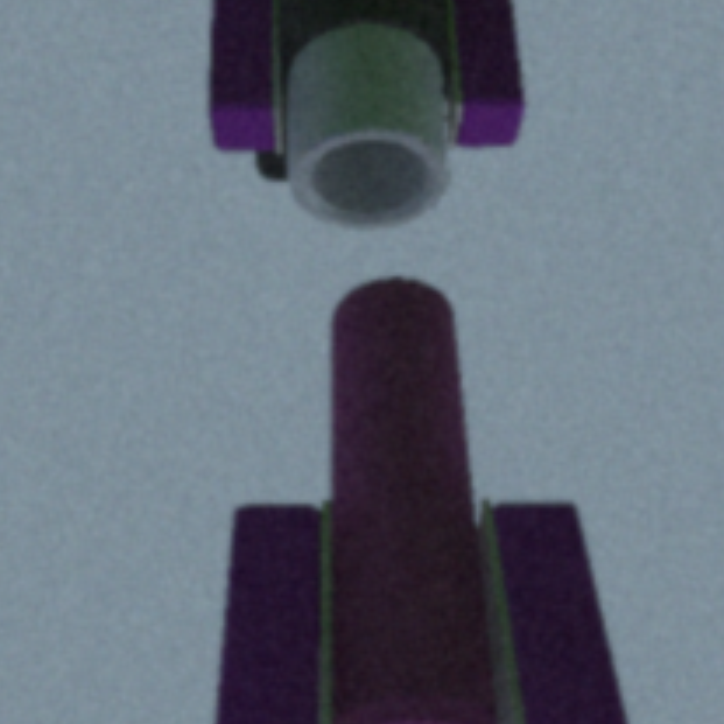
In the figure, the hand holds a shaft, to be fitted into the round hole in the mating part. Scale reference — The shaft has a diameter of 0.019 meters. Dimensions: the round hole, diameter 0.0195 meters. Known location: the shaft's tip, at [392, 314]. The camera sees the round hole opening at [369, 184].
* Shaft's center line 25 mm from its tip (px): [399, 438]
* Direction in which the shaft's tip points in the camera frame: [-0.01, -0.77, 0.64]
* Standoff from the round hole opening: 26.2 mm
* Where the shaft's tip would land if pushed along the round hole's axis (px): [385, 177]
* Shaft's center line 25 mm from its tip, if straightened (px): [400, 462]
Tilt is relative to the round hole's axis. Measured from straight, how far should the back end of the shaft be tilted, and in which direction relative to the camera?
15.3°, away from the camera
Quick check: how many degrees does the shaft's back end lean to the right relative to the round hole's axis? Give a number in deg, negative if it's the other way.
-0.2
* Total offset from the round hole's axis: 3.0 mm
